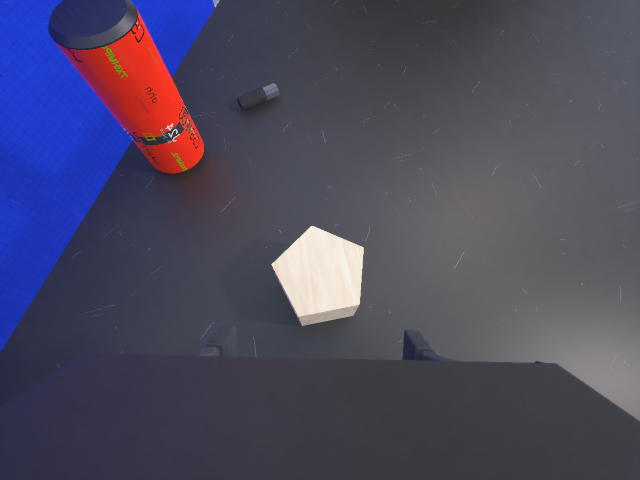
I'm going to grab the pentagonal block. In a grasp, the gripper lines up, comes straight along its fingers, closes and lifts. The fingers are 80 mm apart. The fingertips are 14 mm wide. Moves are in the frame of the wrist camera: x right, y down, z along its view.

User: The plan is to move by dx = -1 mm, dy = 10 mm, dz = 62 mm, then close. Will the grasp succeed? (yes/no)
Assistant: no

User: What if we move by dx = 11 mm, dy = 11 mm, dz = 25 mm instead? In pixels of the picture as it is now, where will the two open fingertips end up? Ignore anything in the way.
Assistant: (268, 348) and (411, 351)

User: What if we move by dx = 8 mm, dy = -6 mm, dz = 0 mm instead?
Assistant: (253, 329) and (420, 333)

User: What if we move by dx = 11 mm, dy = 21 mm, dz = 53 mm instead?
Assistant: (275, 349) and (398, 351)
